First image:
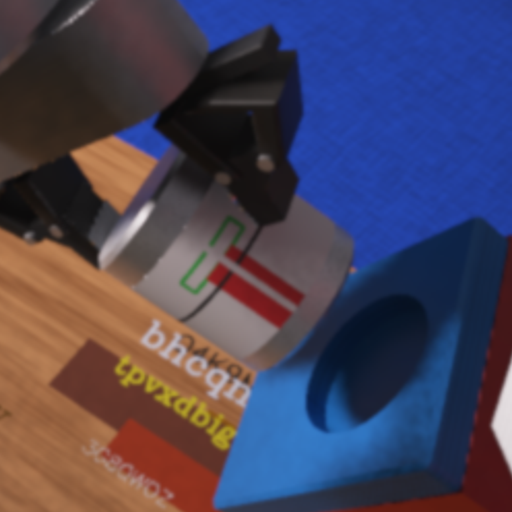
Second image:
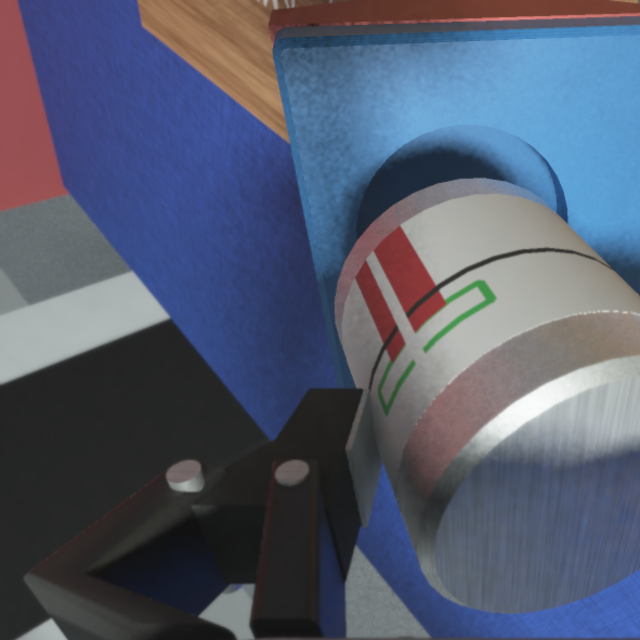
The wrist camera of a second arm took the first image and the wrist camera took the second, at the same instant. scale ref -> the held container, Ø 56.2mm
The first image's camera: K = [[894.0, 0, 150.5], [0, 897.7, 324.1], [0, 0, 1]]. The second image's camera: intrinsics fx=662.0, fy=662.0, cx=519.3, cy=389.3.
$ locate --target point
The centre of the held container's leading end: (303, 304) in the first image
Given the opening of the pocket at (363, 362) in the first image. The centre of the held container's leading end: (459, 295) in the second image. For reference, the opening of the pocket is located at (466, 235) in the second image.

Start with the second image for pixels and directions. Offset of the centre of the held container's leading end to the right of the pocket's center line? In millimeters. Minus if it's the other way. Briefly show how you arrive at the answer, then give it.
Leading end at (459, 295), pocket at (466, 235)
Gap along the axis ≈ 37.2 mm
Pushed straight in, it lands at (434, 230)
Its miss has a component of 27.4 px to the left
Scale that way ≈ 3.68 px/mm
Offset = 27.4 / 3.68 = 7.4 mm
=> -7.4
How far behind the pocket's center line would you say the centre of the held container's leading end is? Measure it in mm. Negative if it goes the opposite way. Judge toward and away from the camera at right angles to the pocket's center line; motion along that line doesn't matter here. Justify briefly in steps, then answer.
The second image: leading end at (459, 295), pocket at (466, 235)
The first image: leading end at (303, 304), pocket at (363, 362)
Let g be the gap along the axis, d the offset away from the second image's camera, and s the offset to the right in the second image
s ≈ -7.4 mm
In the second image it looks 11.2 mm out along the axis: 0.43 g + 0.9 d + 0.04 s = 11.2
In the first image it looks 27.4 mm out along the axis: 0.85 g + 0.44 d + 0.28 s = 27.4
Solving: g = 37.3 mm, d = -5.0 mm
=> -5.0
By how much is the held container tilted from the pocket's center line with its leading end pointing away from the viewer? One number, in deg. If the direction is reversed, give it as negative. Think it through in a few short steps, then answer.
Leading end at (459, 295)
50 mm back along its center line: (552, 442)
If it were straight, that would be at (513, 436)
The difference has a component of 22.6 px away from the viewer
At about 4.23 px/mm, that's 22.6 / 4.23 = 5.3 mm
Its back end leans asin(5.3 / 50) = 6° that way, so its leading end points toward the viewer
=> -6
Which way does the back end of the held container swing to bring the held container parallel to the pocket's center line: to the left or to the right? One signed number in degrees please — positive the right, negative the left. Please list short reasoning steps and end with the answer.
Leading end at (459, 295)
50 mm back along its center line: (552, 442)
If it were straight, that would be at (513, 436)
The difference has a component of 32.9 px to the right
At about 5.85 px/mm, that's 32.9 / 5.85 = 5.6 mm
Its back end leans asin(5.6 / 50) = 6° that way, so its leading end points to the left
=> -6
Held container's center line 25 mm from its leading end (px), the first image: (244, 263)
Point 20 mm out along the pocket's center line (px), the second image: (481, 268)
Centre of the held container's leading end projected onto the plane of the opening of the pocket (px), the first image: (379, 361)
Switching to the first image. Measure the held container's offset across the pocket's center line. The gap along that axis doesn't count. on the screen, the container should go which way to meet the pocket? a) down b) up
a
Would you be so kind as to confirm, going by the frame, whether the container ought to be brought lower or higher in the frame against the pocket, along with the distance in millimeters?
Lower, 3.5 mm
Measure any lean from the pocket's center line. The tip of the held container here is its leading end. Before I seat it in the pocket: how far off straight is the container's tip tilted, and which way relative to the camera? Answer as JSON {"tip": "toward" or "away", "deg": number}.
{"tip": "toward", "deg": 9}
